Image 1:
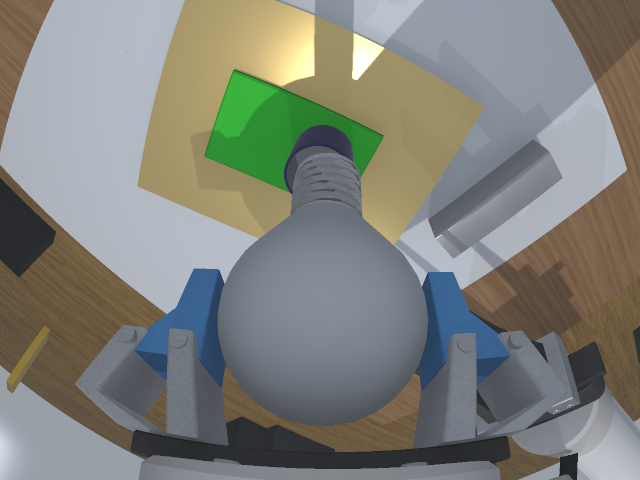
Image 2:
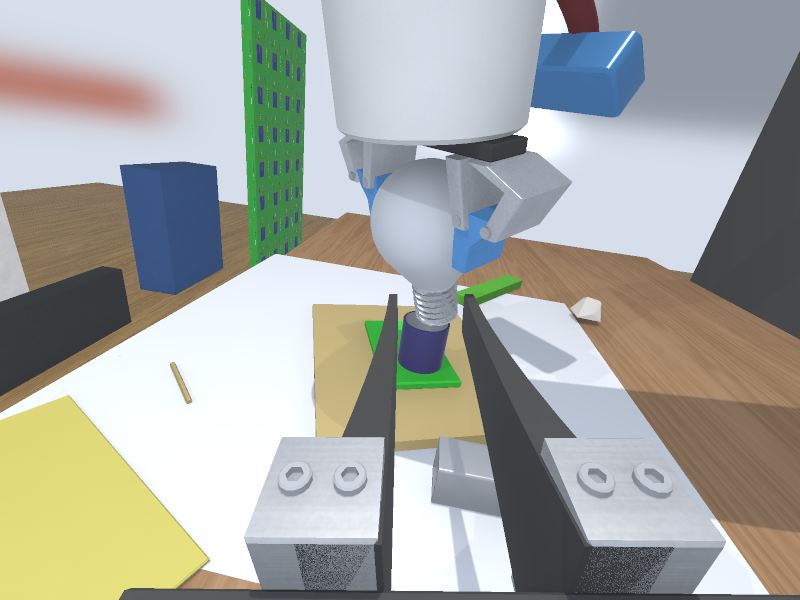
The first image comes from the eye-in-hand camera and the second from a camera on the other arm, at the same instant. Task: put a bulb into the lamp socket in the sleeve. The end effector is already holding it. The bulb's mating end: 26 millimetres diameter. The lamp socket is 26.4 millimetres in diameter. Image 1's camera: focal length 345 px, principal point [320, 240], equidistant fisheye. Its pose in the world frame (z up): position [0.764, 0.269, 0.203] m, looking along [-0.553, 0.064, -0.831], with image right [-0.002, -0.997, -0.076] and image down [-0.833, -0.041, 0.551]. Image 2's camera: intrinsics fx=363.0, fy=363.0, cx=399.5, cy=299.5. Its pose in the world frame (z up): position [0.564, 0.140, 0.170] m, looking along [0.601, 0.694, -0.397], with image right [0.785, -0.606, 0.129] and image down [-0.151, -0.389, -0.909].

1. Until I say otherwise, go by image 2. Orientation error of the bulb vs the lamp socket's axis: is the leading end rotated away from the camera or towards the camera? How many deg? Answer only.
16° away
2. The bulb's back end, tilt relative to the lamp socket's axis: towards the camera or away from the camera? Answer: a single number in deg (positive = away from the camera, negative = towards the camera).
-16
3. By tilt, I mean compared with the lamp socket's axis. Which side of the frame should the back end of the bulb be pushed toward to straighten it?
Right
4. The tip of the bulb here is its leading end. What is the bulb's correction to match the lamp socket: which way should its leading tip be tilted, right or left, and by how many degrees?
Left, 12 degrees
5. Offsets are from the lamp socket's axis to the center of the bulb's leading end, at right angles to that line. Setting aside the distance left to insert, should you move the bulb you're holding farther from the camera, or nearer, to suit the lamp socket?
Farther
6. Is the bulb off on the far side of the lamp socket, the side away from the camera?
No
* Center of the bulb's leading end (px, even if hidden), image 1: [327, 176]
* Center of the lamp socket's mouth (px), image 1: [318, 176]
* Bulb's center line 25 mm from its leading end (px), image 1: [326, 225]
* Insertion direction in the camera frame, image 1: [0.08, -0.55, 0.83]
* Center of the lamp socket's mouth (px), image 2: [426, 320]
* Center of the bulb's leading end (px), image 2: [436, 313]
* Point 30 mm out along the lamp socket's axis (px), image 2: [434, 275]
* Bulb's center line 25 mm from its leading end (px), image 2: [433, 279]
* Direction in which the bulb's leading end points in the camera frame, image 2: [0.12, 0.79, 0.60]
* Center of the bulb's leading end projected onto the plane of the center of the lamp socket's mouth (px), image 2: [434, 322]
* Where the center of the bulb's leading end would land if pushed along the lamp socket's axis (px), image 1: [328, 170]
